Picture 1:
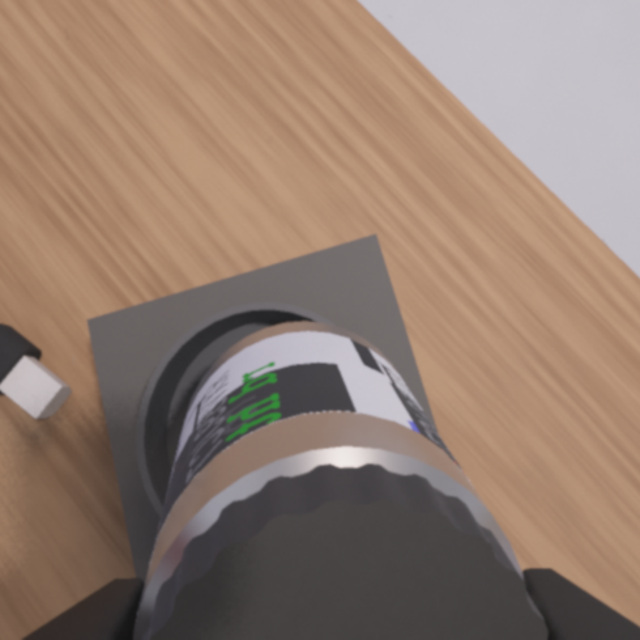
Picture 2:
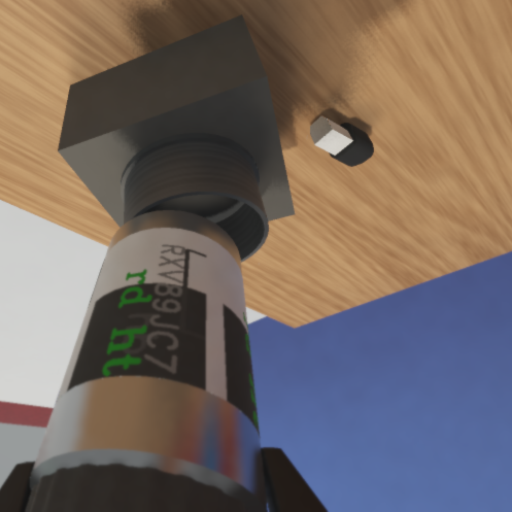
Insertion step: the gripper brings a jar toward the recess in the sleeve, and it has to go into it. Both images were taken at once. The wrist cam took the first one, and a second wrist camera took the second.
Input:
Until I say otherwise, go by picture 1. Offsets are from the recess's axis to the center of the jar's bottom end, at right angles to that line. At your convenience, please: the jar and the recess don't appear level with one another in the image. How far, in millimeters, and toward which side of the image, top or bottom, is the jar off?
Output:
Toward the bottom, 1.4 mm
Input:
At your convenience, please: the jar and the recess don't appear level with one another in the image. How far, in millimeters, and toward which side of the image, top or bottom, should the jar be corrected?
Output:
Toward the top, 1.4 mm
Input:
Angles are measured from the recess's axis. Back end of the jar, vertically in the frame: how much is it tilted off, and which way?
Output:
18°, down
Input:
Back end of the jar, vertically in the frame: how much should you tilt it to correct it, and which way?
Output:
18°, up
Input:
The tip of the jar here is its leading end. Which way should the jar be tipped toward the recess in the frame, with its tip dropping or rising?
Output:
dropping
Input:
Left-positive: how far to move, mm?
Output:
10.9 mm
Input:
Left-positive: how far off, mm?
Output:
-10.9 mm
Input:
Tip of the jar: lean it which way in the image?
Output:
Right
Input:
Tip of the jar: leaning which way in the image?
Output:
Left
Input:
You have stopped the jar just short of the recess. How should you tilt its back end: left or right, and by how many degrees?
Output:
Left, 7°
